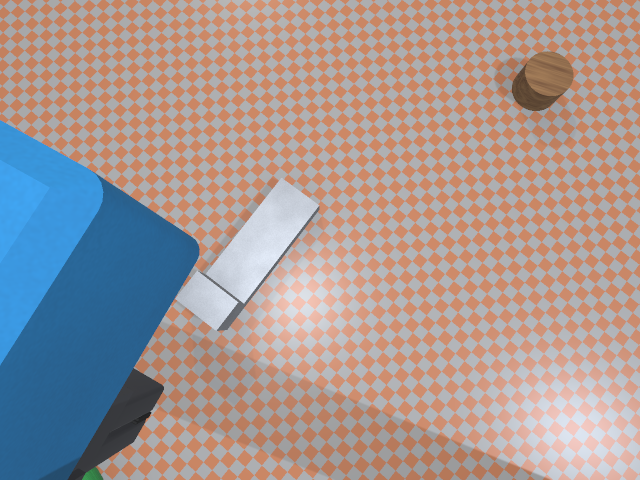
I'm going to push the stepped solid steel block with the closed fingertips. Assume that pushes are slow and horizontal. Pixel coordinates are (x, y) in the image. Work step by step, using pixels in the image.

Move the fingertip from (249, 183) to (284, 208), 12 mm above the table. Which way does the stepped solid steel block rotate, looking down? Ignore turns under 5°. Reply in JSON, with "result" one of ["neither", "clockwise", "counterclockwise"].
Center of mass: (243, 265)
Looking along the push, its line passes 58 mm left of the center of mass.
Pushing on the left turns it clockwise.
Answer: {"result": "clockwise"}
